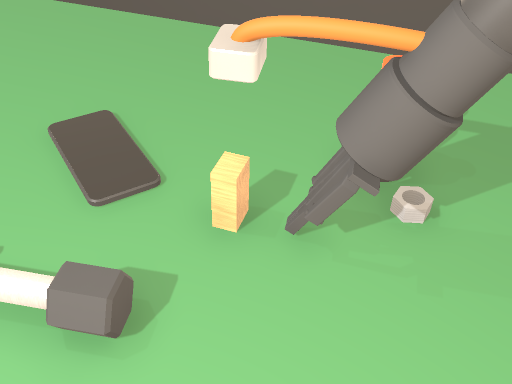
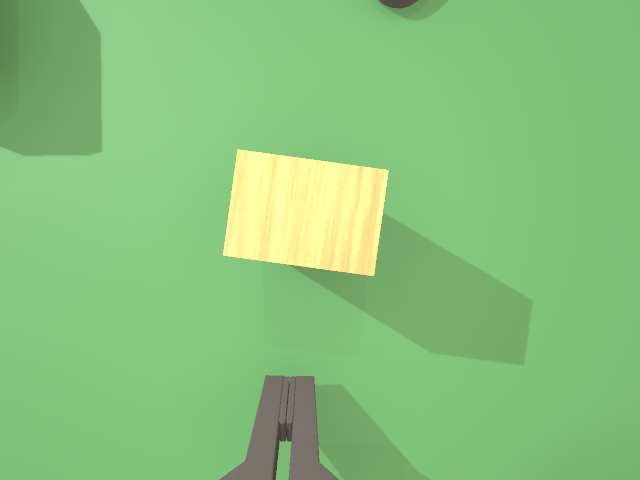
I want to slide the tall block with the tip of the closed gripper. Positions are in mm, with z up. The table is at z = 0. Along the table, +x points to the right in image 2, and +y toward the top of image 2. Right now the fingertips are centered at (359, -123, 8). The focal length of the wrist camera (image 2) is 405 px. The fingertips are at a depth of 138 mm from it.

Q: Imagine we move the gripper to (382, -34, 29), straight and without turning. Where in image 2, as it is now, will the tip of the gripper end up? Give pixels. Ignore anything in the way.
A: (366, 104)

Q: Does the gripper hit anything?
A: Yes
